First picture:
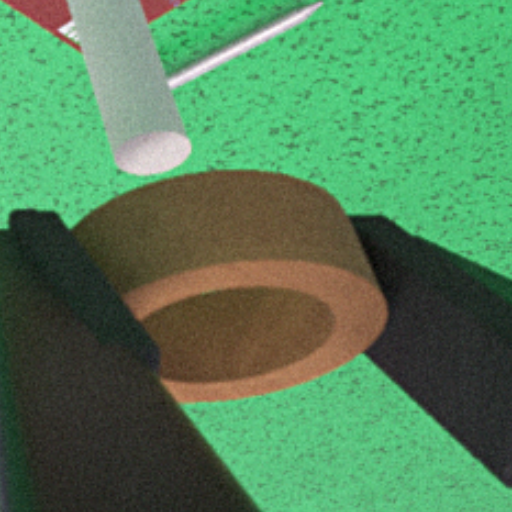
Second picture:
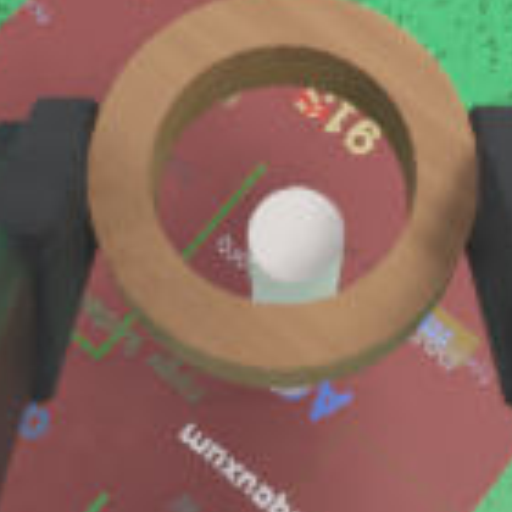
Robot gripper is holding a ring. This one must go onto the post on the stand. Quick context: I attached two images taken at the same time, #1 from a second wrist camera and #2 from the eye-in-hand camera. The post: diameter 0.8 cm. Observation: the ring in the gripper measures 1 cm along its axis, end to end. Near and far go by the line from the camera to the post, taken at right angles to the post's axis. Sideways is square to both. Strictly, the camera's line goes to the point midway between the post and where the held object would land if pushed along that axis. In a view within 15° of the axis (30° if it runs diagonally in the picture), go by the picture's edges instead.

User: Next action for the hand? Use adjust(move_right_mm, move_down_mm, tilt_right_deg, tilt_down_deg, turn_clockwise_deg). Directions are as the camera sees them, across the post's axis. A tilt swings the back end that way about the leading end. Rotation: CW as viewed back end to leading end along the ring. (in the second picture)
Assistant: adjust(1.2, -0.4, 0, 0, 0)
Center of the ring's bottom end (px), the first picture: (196, 247)
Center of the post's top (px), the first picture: (152, 153)
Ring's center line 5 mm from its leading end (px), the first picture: (212, 292)
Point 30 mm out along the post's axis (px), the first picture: (243, 431)
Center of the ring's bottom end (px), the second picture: (282, 204)
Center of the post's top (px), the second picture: (296, 234)
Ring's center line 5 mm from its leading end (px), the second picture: (283, 187)
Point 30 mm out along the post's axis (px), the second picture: (301, 129)
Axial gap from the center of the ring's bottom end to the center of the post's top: 11.6 mm
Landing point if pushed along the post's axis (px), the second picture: (282, 239)
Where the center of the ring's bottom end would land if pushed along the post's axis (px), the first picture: (164, 151)

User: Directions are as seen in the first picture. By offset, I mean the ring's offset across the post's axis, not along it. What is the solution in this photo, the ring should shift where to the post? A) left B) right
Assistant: A
